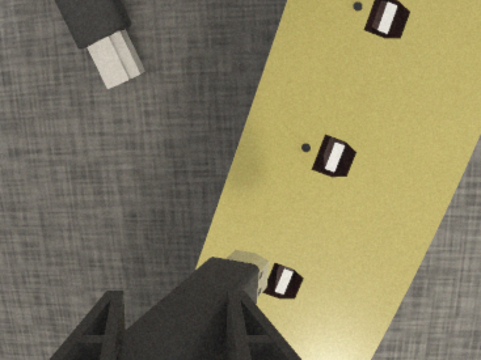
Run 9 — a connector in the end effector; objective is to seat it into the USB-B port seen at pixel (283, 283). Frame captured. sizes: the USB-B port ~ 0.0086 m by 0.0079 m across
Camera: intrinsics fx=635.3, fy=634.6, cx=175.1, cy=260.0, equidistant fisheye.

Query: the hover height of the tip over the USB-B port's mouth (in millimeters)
17.1 mm
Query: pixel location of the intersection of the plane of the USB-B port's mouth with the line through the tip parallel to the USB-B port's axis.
(257, 238)
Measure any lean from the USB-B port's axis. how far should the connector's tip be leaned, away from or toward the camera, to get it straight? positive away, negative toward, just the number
-4°
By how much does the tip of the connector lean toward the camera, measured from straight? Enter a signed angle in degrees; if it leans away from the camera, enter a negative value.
-4°
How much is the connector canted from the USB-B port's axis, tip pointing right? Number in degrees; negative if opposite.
13
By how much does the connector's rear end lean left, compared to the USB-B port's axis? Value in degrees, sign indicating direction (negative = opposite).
13
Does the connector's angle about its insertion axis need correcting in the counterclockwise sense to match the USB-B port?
No.
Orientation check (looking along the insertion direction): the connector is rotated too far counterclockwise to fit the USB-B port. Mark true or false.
True
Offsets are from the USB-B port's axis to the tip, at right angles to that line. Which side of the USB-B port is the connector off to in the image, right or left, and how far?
Left, 7.5 mm
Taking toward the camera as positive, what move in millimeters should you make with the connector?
-10.5 mm
